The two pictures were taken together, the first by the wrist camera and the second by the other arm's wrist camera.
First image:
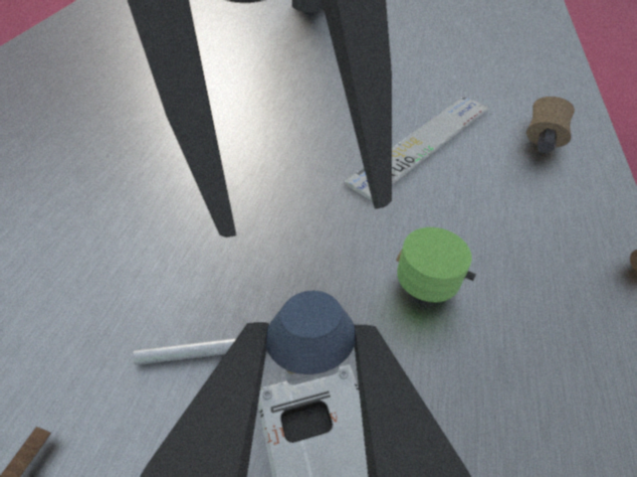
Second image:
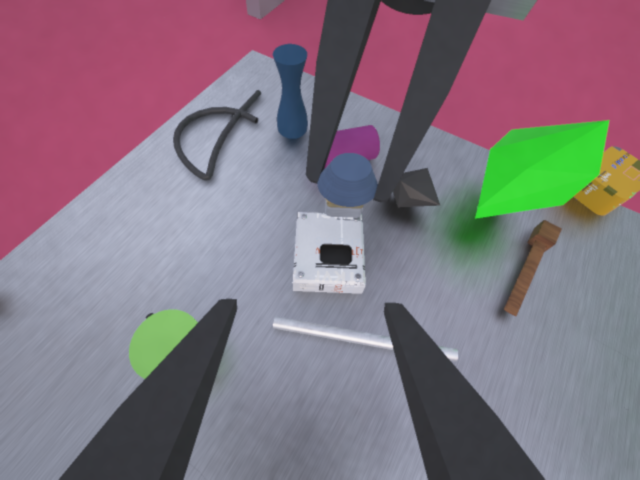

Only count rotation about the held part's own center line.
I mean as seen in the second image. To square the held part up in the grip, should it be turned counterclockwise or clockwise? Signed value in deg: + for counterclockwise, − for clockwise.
-17
